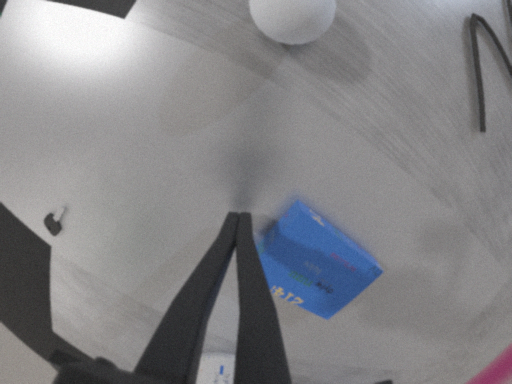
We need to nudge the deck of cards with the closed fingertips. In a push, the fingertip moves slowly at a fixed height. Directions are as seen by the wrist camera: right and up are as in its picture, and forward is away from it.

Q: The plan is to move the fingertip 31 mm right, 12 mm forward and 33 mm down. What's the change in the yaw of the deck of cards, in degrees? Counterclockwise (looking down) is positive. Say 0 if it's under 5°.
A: 10

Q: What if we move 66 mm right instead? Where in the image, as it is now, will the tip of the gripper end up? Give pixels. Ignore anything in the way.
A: (346, 217)

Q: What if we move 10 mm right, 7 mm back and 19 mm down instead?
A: (257, 253)

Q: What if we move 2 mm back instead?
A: (239, 219)
